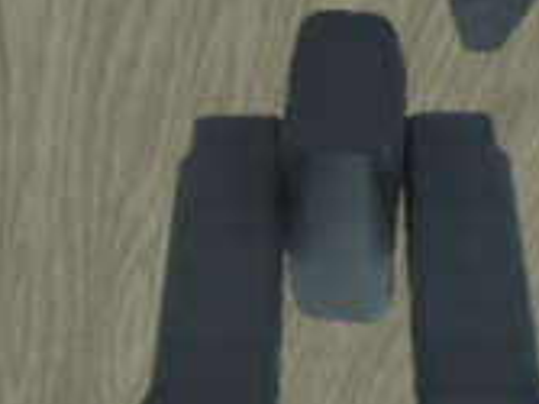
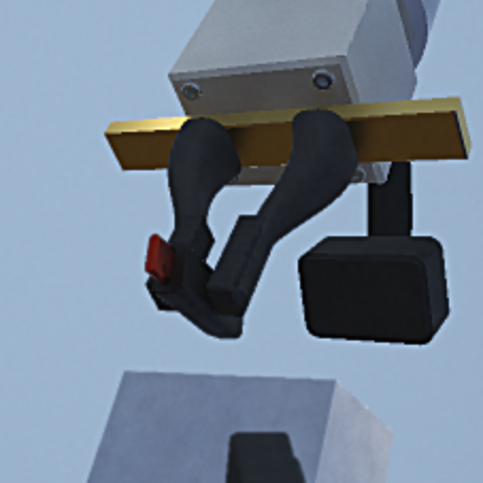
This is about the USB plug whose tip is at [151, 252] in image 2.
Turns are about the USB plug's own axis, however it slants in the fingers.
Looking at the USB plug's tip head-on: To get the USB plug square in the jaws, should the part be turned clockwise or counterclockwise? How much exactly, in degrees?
Clockwise, 6°
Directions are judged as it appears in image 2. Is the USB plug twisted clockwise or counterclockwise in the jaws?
Counterclockwise
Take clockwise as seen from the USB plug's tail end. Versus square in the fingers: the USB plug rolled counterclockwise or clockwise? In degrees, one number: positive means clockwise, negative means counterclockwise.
+6
